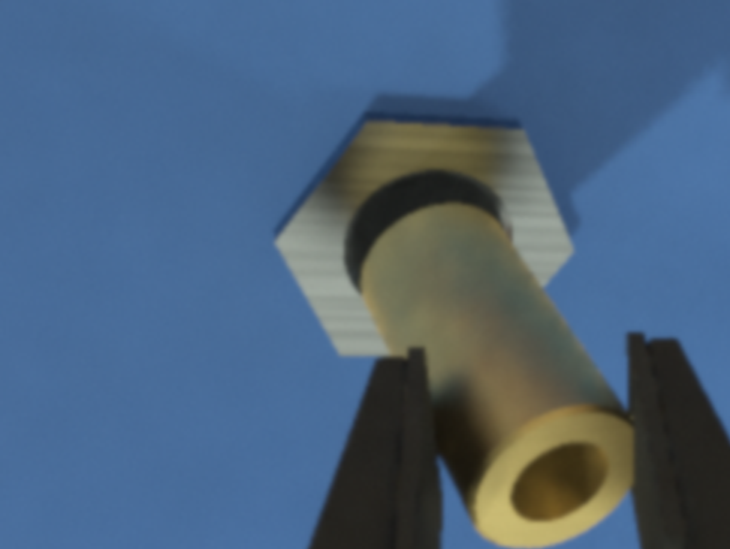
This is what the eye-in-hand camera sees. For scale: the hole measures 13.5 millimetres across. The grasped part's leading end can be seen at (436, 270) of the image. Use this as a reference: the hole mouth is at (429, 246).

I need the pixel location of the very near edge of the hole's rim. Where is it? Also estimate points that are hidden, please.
(407, 181)

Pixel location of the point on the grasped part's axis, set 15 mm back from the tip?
(502, 383)

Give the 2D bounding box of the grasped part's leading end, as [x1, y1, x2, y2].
[361, 204, 508, 332]

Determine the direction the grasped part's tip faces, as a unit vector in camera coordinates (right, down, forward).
[-0.36, -0.53, 0.77]

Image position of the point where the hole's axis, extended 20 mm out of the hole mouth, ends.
(475, 383)

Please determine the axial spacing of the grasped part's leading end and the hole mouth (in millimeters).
2.7

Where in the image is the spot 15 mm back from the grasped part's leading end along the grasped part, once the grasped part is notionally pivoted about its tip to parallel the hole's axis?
(470, 373)

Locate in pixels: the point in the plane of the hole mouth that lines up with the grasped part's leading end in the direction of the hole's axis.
(430, 253)

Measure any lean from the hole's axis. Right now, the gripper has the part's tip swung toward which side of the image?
Left

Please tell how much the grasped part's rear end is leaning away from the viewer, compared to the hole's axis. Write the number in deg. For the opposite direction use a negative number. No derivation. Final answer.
8.1

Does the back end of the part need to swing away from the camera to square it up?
No

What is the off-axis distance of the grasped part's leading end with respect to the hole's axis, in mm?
0.7
